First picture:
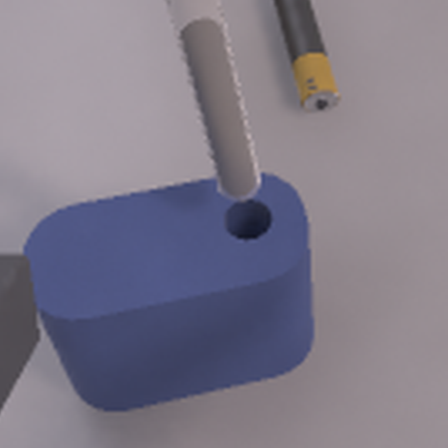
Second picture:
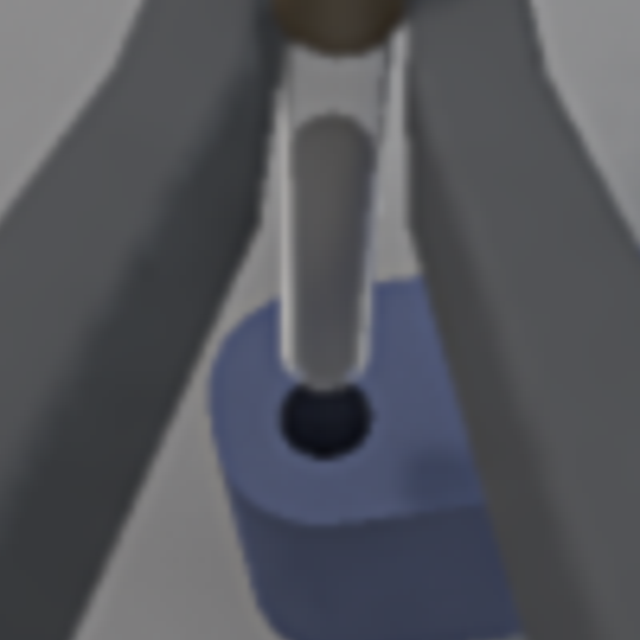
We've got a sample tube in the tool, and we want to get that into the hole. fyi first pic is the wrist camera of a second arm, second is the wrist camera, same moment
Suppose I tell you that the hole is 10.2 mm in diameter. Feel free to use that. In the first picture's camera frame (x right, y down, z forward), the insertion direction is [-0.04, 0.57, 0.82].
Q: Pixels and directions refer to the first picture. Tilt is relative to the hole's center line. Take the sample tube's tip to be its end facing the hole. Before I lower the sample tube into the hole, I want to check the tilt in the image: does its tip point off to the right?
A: Yes

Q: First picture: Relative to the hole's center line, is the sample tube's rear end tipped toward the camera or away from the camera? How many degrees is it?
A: away, 3 deg
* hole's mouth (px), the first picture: (247, 219)
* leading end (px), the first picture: (239, 186)
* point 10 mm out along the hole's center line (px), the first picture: (244, 193)
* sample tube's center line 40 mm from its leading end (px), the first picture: (205, 49)
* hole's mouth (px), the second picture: (325, 417)
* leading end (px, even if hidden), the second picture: (324, 355)
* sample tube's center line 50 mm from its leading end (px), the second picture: (334, 115)
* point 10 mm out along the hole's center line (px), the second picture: (320, 377)
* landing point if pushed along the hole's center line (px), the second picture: (331, 411)
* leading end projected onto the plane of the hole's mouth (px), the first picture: (244, 222)
